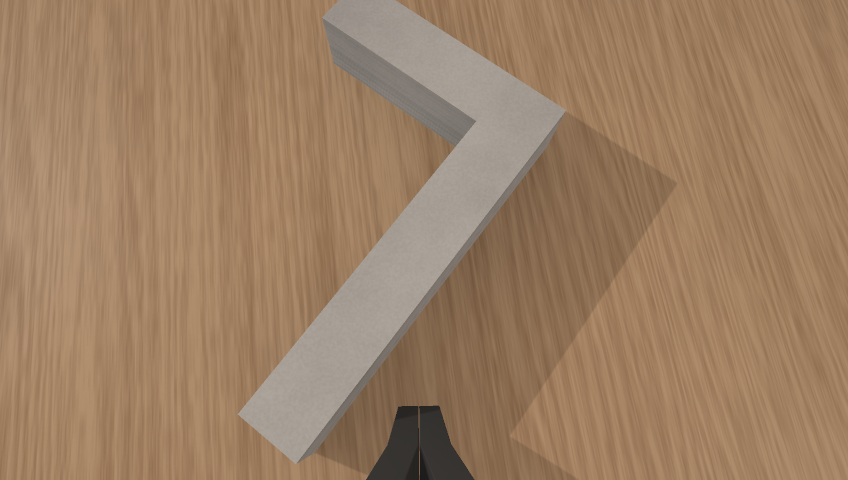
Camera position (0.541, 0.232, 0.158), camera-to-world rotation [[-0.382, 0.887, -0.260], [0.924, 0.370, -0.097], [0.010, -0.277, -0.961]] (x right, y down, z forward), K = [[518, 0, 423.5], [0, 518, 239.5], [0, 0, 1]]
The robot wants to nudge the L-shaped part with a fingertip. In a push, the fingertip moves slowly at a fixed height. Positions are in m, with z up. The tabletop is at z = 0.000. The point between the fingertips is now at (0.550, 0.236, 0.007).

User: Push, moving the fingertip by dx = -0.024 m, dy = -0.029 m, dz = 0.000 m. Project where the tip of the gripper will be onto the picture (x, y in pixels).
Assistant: (360, 304)

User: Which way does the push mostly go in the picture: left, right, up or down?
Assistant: up

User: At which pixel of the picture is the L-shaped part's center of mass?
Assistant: (416, 192)

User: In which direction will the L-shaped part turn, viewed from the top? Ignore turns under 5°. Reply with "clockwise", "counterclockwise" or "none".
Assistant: clockwise

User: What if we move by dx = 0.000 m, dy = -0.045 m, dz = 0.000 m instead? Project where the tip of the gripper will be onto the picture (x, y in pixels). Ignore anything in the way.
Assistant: (271, 359)

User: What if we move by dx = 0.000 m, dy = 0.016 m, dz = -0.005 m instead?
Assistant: (470, 445)
